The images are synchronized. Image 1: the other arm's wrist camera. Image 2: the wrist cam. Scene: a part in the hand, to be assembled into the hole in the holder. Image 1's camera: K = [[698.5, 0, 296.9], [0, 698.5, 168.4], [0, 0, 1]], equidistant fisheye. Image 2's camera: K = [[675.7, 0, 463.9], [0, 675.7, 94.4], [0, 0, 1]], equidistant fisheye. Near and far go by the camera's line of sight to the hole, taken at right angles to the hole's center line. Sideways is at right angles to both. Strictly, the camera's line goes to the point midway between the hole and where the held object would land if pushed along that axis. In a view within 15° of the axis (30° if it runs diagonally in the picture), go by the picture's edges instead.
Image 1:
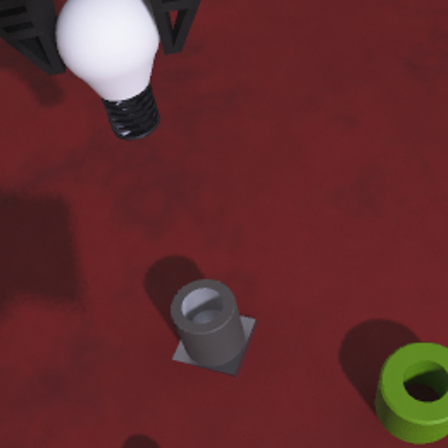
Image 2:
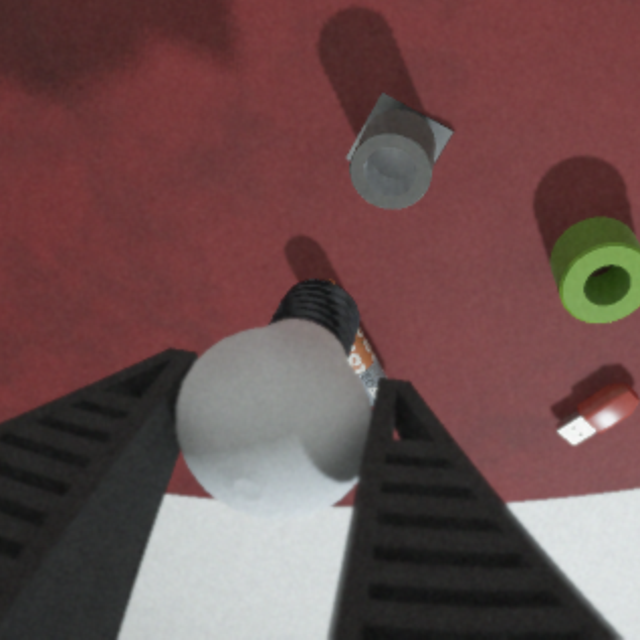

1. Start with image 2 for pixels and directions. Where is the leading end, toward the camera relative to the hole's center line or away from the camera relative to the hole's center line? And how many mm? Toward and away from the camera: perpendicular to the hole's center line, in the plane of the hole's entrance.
toward, 4 mm

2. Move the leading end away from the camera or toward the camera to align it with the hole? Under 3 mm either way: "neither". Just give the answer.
away

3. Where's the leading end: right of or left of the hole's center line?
left

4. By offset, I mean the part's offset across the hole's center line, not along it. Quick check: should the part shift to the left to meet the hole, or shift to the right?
It should shift to the right.

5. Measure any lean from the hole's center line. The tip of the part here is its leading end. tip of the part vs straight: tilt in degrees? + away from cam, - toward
+1.9°
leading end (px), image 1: [136, 125]
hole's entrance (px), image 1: [202, 305]
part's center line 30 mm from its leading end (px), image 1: [108, 33]
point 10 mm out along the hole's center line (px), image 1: [197, 289]
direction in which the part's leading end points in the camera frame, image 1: [0.10, 0.72, 0.68]
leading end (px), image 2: [320, 312]
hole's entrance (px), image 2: [390, 172]
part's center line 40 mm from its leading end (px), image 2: [254, 472]
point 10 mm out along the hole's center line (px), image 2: [386, 185]
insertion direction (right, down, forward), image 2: [0.01, -0.25, 0.97]
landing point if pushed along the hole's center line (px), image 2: [380, 153]
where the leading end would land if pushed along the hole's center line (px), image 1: [193, 294]

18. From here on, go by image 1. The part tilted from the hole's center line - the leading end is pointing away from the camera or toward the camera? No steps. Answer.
toward
